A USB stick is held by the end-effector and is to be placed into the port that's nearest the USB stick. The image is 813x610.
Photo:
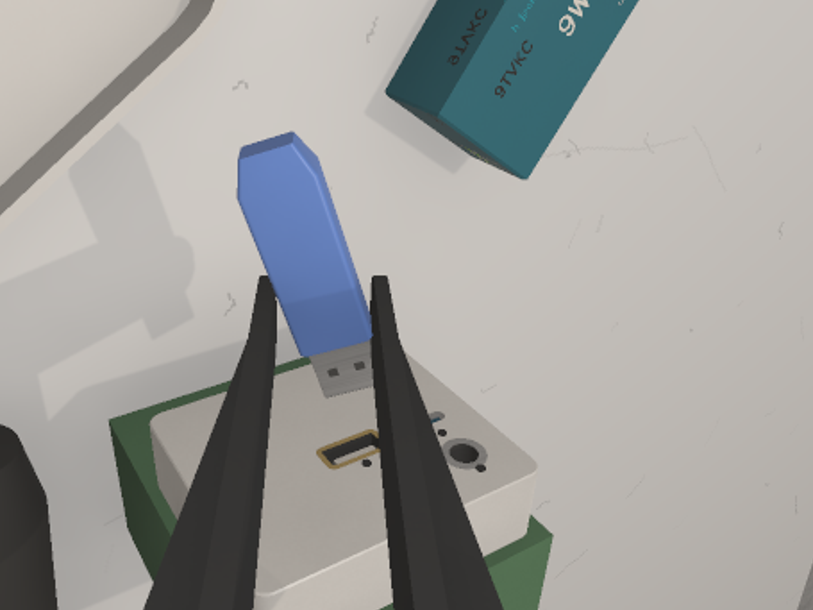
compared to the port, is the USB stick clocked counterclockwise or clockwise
clockwise
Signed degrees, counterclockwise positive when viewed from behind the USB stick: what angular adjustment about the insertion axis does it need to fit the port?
+30
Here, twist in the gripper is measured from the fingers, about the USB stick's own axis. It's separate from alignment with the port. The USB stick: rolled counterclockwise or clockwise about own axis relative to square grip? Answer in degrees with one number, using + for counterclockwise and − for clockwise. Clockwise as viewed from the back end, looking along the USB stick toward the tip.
0
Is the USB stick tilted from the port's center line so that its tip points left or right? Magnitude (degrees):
Right, 17 deg
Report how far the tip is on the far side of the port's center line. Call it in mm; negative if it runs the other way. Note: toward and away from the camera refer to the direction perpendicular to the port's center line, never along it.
0
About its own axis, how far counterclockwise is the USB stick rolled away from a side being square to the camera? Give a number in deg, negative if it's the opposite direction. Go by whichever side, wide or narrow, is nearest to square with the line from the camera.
-10
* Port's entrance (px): [352, 448]
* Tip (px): [354, 384]
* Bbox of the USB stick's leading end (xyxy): [325, 370, 384, 399]
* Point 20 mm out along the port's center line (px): [354, 369]
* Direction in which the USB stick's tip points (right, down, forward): [0.30, 0.81, 0.50]
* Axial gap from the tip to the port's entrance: 16 mm
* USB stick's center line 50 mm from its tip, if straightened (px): [360, 138]
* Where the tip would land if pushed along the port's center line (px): [352, 448]
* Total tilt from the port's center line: 17 deg
